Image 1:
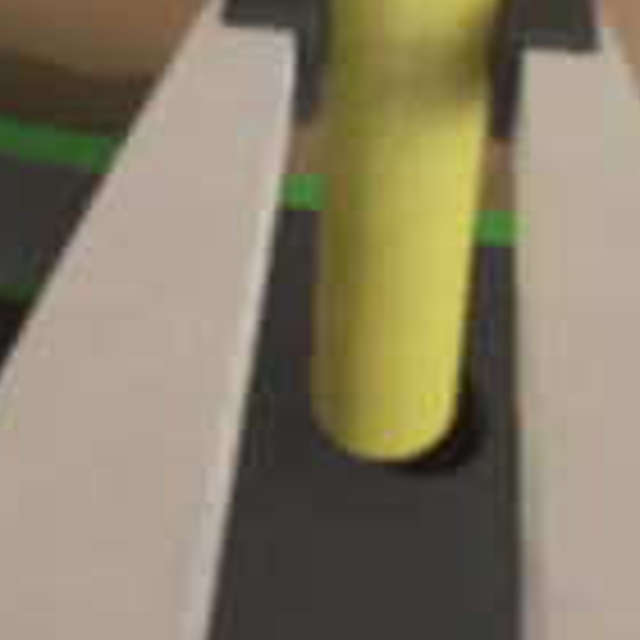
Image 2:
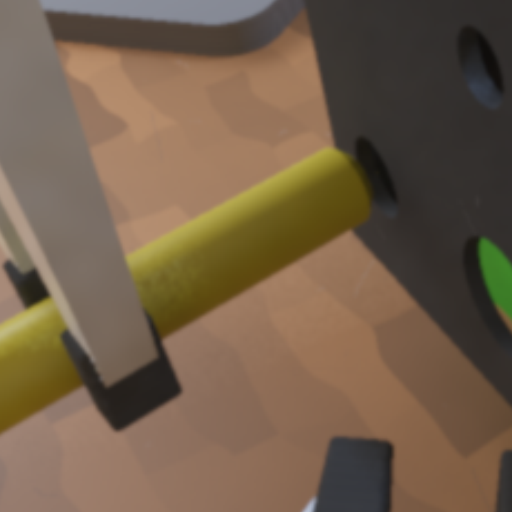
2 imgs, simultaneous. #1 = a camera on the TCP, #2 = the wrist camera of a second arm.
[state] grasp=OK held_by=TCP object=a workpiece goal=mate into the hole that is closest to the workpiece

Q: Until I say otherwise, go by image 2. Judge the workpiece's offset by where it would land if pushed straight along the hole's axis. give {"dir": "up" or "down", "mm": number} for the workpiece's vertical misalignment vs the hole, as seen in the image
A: {"dir": "up", "mm": 1}

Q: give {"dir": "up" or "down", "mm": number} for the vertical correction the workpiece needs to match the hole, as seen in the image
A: {"dir": "down", "mm": 1}

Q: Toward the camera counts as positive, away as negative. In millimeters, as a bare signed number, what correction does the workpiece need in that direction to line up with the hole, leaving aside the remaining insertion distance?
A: -6

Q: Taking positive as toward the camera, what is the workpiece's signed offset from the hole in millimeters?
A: +6 mm

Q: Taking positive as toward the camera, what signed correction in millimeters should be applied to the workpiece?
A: -6 mm

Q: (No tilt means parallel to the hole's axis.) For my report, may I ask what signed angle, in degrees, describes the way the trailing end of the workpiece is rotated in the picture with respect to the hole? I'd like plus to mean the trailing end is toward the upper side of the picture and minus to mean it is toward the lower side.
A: -5°

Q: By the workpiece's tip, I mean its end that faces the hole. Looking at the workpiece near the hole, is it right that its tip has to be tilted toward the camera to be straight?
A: Yes

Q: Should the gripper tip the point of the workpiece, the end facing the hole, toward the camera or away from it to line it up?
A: Toward the camera
